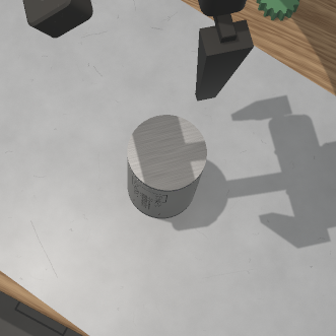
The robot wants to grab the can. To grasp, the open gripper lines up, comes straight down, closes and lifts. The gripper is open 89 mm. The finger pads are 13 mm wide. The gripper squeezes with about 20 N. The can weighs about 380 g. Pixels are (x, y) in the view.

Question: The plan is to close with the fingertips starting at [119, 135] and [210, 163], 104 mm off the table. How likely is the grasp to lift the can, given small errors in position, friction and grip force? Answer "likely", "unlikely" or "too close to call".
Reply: likely
